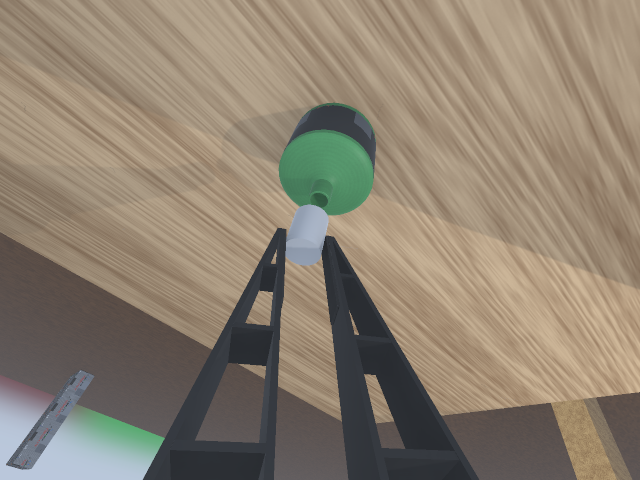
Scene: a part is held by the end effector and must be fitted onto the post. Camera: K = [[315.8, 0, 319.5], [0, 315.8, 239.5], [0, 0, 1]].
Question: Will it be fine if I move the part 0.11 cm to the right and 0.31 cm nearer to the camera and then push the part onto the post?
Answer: Yes. It's already straight, so go ahead.

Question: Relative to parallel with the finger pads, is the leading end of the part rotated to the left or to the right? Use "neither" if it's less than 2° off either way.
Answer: right

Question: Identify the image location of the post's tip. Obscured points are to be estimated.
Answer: [319, 200]

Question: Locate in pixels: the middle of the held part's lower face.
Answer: [311, 218]

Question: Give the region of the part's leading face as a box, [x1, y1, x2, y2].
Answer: [294, 204, 328, 230]

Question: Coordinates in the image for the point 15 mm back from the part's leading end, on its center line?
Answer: [305, 240]

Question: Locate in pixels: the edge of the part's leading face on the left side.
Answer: [295, 213]

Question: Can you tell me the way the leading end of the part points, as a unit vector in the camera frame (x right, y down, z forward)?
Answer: [0.16, -0.68, 0.72]

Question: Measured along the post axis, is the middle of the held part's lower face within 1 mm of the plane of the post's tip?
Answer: no

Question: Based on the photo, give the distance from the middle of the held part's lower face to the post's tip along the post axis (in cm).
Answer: 1.04

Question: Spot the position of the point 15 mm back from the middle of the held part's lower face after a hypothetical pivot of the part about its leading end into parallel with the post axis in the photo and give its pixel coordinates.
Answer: [305, 240]

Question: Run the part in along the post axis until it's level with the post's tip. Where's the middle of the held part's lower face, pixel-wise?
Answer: [315, 204]
